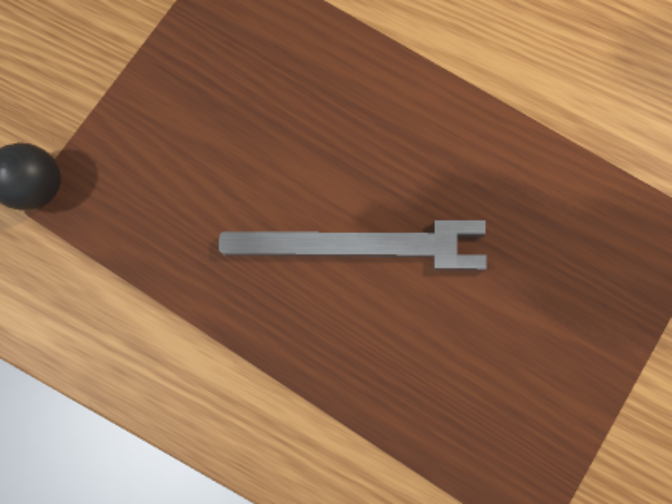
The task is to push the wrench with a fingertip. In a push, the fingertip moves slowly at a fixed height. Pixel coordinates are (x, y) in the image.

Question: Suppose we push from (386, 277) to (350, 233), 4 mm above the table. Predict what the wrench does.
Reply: It slides along with almost no turn.
